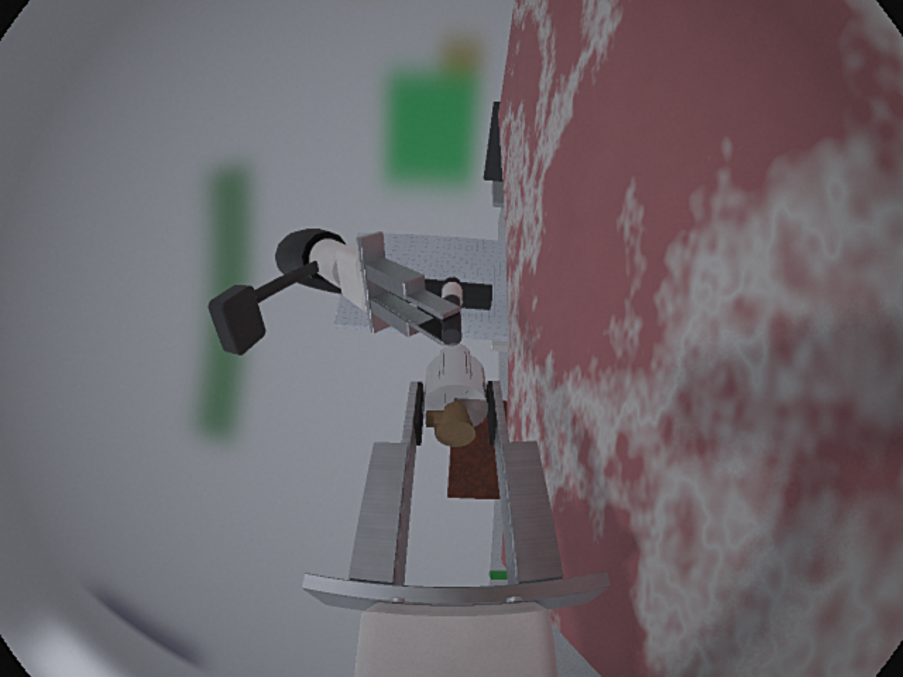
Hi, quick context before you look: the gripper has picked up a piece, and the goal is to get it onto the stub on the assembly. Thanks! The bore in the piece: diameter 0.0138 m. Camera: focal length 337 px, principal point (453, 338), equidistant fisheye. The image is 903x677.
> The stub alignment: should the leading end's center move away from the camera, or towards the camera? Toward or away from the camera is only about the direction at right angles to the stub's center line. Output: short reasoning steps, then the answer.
Leading end at (454, 355), stub at (451, 337)
Gap along the axis ≈ 25.7 mm
Pushed straight on, it lands at (454, 332)
Its miss has a component of 5.4 px towards the camera
Scale that way ≈ 1.28 px/mm
Offset = 5.4 / 1.28 = 4.2 mm
Final answer: away
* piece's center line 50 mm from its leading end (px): (455, 417)
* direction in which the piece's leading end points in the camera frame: [0.00, -0.55, 0.84]
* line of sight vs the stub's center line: 33 degrees
